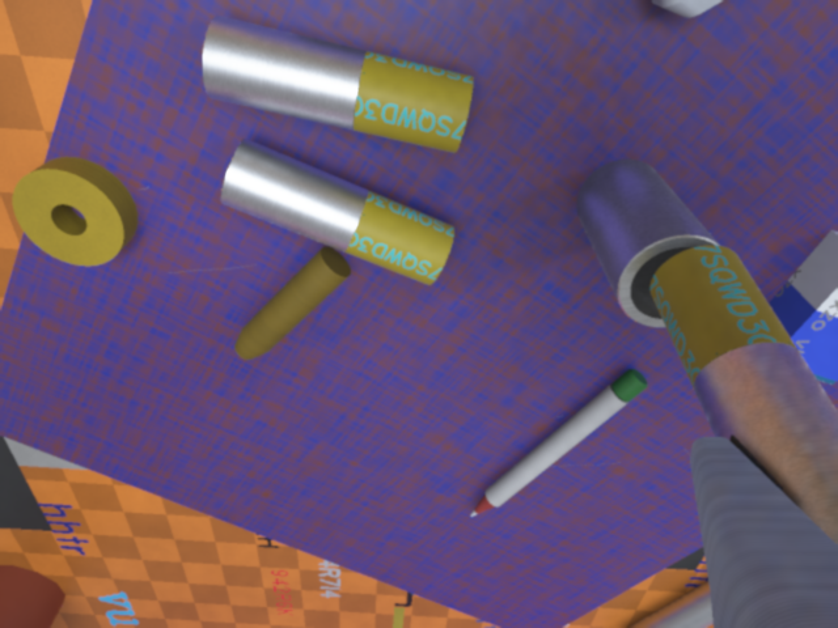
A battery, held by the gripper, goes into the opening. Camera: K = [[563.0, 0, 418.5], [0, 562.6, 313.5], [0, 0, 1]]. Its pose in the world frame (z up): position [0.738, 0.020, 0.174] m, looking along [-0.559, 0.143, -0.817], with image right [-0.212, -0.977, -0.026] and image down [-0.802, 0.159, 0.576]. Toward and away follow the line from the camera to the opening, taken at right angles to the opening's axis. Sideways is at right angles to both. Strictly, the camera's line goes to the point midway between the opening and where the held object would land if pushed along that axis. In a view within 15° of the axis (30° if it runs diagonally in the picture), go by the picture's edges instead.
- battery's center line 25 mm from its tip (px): [736, 356]

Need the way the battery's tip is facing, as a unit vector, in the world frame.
[0.21, 0.01, -0.98]
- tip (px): [693, 277]
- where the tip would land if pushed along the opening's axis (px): [690, 272]

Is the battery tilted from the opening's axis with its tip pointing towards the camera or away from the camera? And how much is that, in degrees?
towards, 10.9°

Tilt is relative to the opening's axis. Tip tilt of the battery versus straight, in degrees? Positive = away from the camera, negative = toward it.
-10.9°

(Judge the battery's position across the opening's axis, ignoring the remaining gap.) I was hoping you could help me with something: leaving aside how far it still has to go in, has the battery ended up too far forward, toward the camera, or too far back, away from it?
forward

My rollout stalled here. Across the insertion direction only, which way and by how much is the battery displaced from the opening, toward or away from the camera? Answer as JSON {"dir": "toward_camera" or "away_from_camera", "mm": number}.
{"dir": "toward_camera", "mm": 1}
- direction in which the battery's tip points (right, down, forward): [-0.03, -0.73, 0.69]
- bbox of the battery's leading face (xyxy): [649, 244, 739, 306]
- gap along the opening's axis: 2 mm

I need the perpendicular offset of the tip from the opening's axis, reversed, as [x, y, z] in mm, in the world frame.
[-2.8, 3.9, 0.0]
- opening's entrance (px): [673, 284]
